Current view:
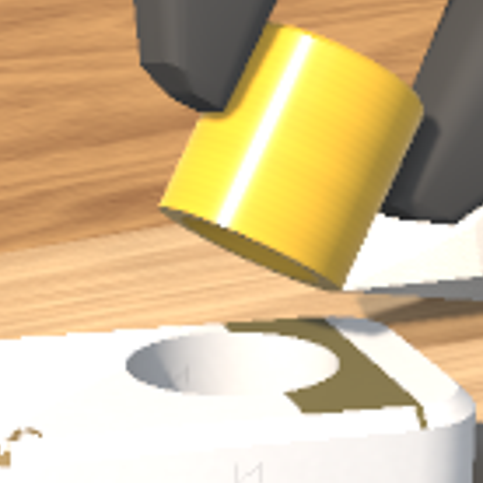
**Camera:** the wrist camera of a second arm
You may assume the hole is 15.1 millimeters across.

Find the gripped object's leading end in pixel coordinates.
(249, 250)
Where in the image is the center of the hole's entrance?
(231, 362)
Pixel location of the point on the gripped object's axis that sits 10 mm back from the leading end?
(307, 125)
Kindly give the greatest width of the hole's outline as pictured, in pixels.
213 px
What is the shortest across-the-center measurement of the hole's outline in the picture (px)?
64 px
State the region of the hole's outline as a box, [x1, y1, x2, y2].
[125, 332, 338, 395]
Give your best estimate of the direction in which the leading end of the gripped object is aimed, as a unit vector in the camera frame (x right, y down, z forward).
[-0.42, 0.91, 0.01]
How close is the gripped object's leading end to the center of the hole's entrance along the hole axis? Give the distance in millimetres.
6.5 mm
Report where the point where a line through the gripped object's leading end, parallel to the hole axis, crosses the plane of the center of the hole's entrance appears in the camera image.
(249, 335)
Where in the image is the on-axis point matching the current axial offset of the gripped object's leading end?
(231, 272)
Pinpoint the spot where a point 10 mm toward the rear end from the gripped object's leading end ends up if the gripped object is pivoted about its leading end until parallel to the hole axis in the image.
(249, 112)
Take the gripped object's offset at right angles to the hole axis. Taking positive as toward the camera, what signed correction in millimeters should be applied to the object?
+6.6 mm
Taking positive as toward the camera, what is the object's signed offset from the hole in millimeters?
-6.6 mm
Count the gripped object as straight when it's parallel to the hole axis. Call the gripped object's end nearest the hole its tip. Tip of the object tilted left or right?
Left
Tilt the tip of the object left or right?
Right
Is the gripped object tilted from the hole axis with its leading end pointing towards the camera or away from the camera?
Towards
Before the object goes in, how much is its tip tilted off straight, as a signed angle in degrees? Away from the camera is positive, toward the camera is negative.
-20°
